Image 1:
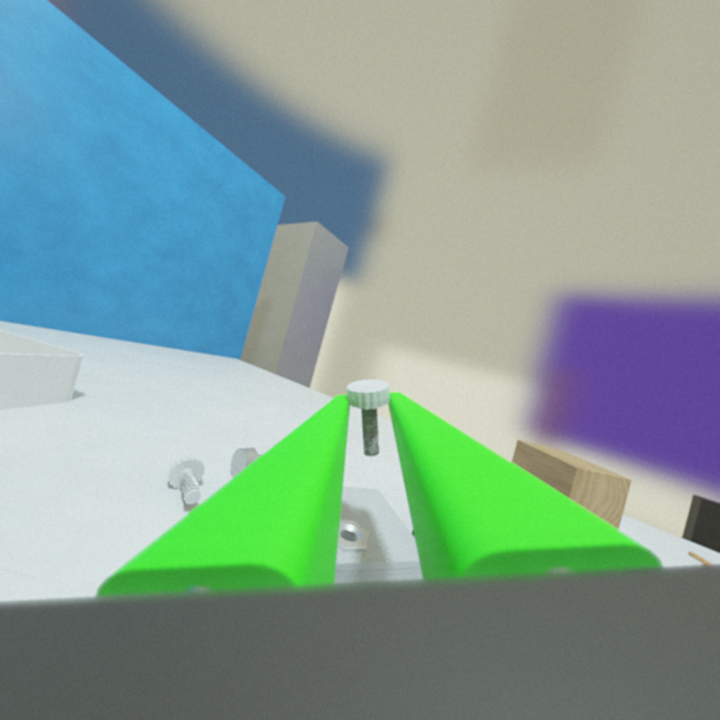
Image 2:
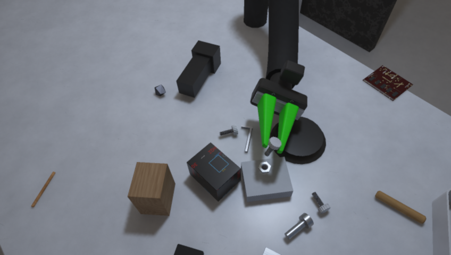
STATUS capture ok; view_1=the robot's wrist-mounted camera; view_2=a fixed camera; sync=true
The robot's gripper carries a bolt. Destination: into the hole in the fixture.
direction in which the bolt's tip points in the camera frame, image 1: [0.05, 0.98, 0.19]
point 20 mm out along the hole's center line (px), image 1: [360, 492]
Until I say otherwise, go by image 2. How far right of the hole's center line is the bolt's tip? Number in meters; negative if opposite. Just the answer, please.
0.000
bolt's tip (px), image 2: [266, 154]
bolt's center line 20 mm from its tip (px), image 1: [369, 413]
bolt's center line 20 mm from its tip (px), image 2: [272, 147]
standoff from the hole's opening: 0.040 m
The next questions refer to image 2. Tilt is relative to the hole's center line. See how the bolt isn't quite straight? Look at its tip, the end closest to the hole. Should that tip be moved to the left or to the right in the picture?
Right
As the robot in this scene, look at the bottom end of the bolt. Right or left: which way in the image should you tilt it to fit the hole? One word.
right
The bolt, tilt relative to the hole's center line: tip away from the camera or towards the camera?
towards
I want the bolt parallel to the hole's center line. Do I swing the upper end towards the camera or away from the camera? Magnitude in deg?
11° towards
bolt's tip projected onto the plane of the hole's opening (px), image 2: [264, 166]
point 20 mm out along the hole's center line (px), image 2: [265, 161]
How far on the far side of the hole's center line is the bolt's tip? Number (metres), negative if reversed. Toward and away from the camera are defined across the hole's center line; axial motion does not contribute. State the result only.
0.001
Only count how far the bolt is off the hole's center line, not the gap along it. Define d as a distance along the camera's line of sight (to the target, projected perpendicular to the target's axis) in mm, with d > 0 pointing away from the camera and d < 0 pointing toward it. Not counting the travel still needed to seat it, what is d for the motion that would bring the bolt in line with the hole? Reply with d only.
-1
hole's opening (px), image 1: [349, 532]
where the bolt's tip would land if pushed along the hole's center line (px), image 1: [349, 534]
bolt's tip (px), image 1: [371, 453]
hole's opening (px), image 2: [264, 166]
